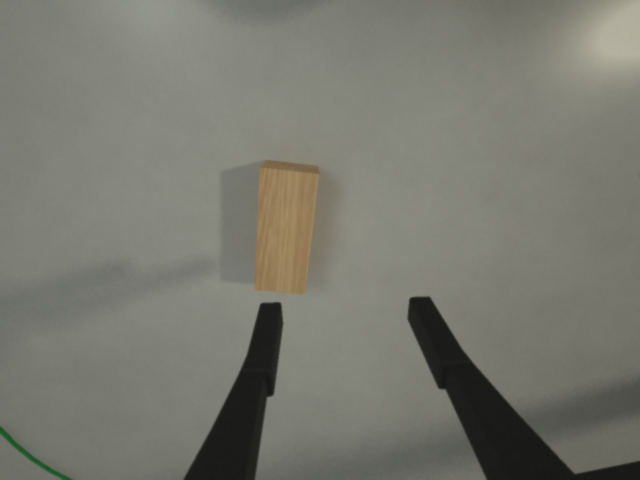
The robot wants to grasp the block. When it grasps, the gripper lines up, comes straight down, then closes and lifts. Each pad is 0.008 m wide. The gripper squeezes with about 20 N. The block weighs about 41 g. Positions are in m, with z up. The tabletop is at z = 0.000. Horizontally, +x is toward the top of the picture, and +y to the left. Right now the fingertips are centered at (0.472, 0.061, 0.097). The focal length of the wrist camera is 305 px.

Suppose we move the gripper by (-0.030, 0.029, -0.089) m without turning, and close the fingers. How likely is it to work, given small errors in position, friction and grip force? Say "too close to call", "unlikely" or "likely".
likely

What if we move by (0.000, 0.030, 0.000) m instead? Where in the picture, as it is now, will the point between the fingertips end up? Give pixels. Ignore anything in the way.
(267, 312)

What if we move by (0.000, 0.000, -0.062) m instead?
(334, 245)

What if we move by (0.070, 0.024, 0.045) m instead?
(242, 131)
